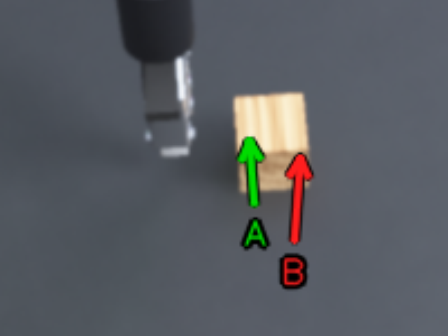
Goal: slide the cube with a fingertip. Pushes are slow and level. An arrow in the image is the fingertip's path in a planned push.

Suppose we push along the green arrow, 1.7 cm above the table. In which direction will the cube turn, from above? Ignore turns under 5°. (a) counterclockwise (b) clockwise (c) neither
b
